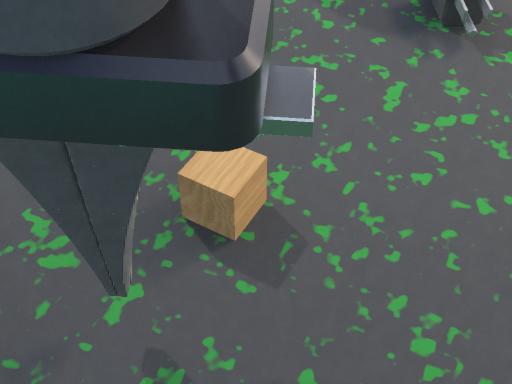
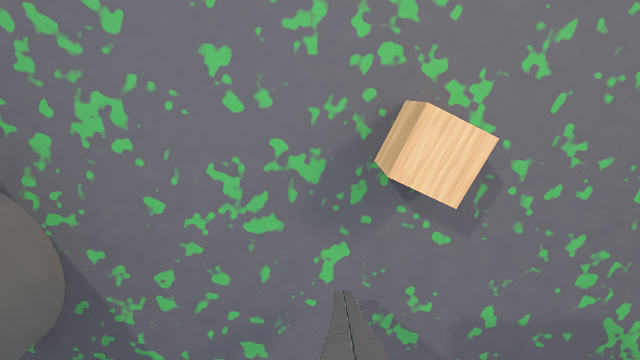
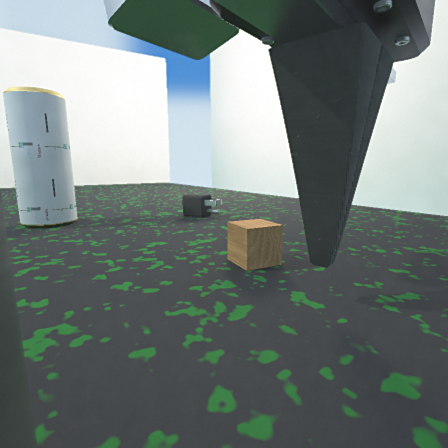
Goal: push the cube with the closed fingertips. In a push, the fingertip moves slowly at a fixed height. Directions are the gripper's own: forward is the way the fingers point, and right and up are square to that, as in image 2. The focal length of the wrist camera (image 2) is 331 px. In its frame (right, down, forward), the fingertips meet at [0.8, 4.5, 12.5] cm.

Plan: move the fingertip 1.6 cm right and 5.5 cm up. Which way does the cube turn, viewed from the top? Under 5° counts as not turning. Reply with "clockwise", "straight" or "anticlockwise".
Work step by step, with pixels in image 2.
The push goes from [342, 298] to [393, 154].
In image 2, it goes mostly up.
The center of mass is at [429, 150]. Projected to the push's height, it's at [434, 153].
The push's line passes left of the center of mass.
Pushing up, left of the center of mass, turns it clockwise.
Answer: clockwise
